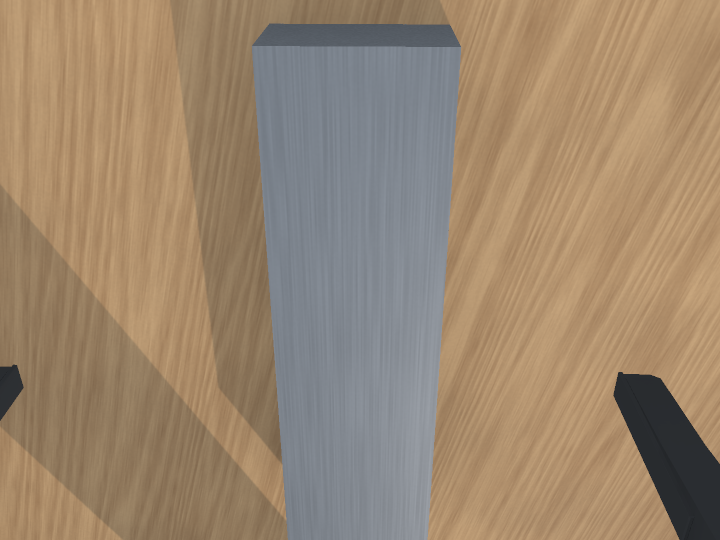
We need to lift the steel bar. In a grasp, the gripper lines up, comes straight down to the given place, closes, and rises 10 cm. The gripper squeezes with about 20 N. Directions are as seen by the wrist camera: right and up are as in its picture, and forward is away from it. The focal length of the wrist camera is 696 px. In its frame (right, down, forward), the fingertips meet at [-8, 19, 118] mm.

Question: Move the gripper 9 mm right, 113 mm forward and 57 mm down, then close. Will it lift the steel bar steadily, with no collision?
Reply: No
